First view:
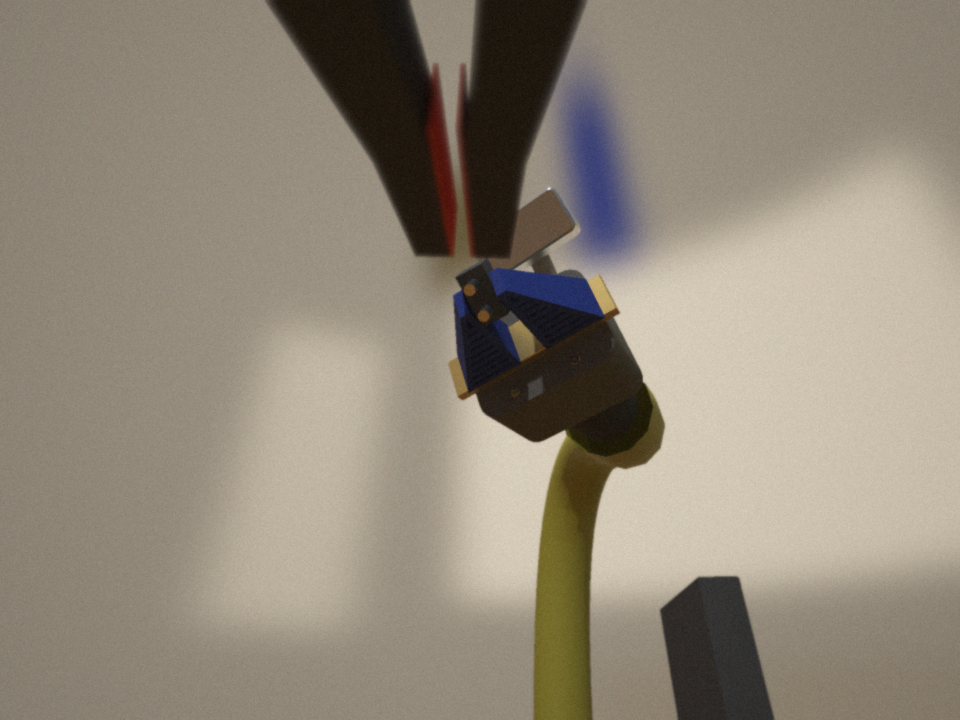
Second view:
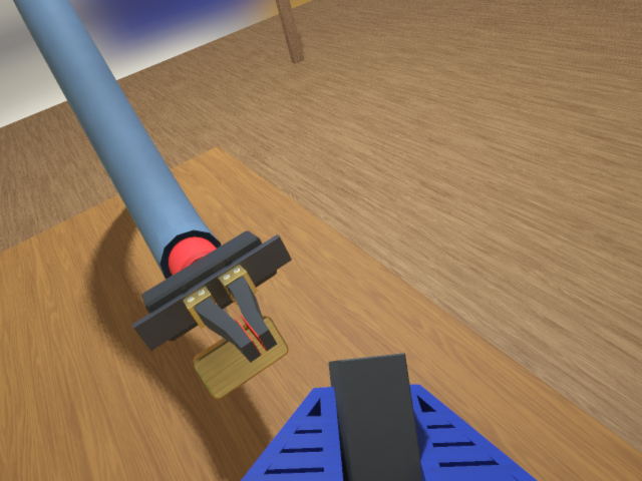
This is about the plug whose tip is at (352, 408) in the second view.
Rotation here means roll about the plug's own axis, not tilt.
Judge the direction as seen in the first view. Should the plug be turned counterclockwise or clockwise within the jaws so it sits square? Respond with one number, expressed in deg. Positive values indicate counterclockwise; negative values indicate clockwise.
+4

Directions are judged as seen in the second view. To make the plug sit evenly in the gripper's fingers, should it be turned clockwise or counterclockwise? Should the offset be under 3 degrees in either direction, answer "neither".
clockwise

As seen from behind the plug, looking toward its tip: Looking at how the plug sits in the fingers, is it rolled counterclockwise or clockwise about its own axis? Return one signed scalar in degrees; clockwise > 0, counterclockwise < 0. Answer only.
-4
